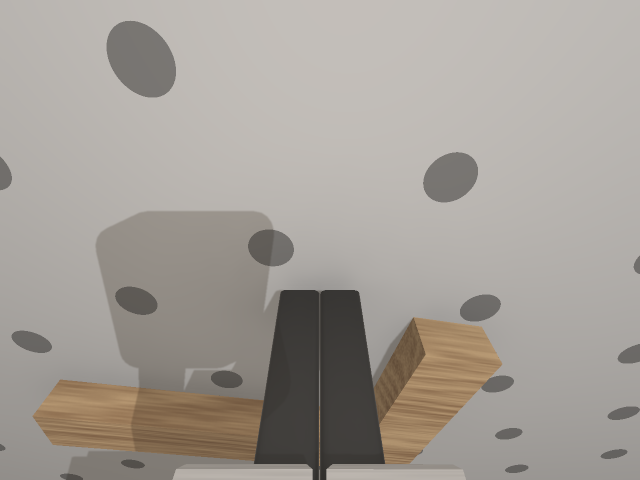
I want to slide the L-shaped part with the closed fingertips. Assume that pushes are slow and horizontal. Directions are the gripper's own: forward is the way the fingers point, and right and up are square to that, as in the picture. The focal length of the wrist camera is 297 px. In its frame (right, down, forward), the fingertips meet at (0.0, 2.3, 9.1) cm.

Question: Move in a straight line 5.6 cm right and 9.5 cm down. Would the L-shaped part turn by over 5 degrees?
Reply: Yes

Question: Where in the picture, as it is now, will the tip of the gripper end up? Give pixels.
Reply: (432, 447)
